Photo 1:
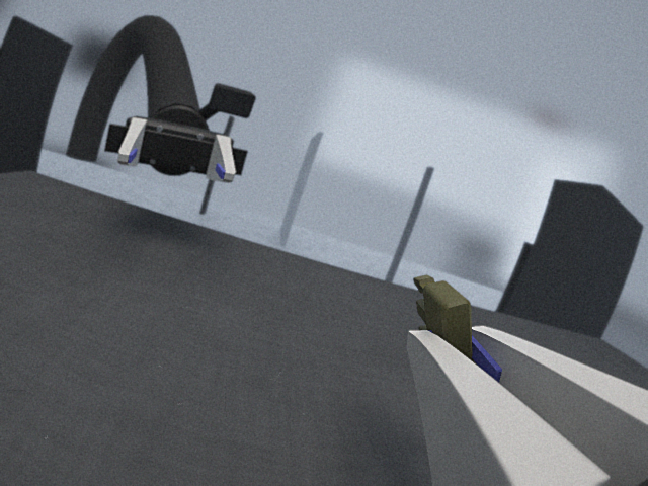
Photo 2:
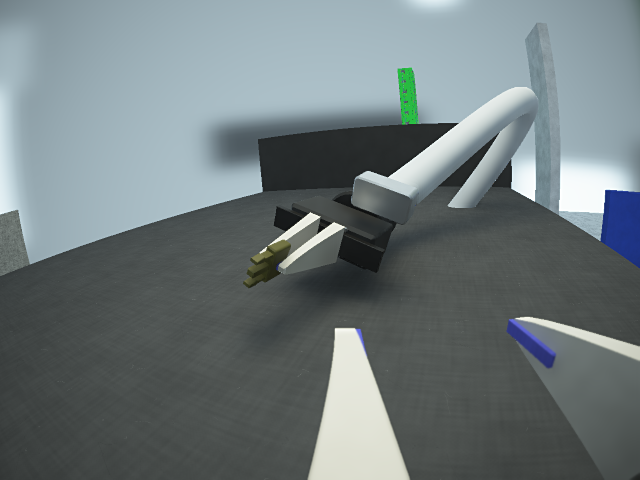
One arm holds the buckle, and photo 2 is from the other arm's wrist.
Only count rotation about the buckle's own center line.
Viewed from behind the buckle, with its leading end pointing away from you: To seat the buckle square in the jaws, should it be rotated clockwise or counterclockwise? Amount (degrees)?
clockwise, 11°
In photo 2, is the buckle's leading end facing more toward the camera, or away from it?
toward
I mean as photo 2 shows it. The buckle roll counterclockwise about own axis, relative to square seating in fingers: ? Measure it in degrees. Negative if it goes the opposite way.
-11
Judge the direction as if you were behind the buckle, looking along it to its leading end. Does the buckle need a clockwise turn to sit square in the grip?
yes
